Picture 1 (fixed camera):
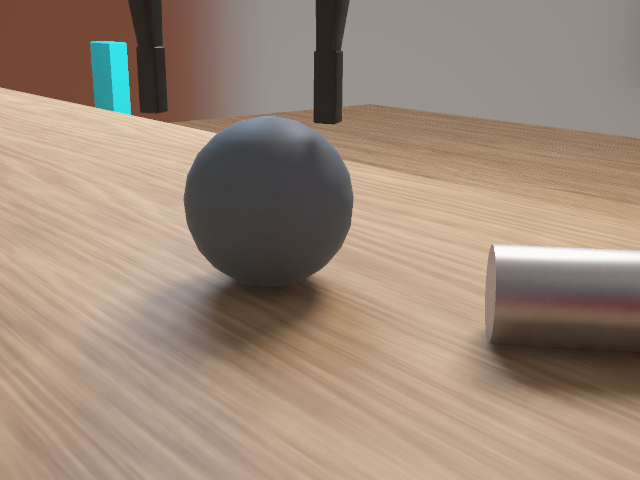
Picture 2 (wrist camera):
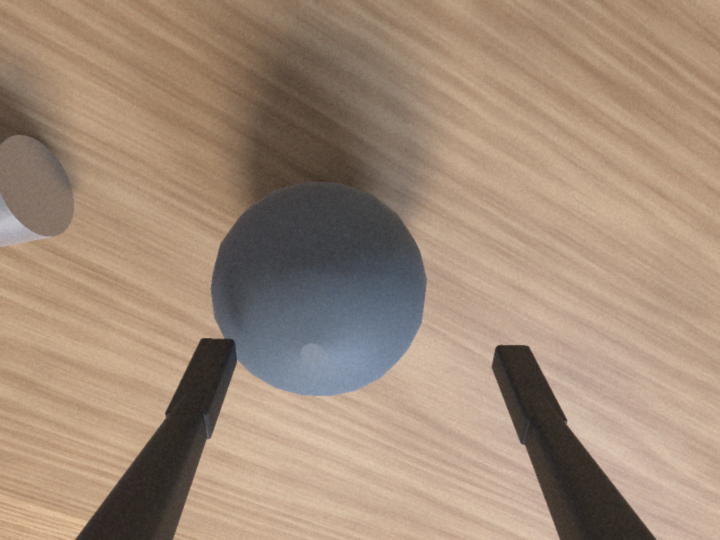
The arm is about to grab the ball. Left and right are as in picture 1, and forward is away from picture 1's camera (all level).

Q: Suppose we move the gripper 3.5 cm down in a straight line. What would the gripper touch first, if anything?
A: The ball
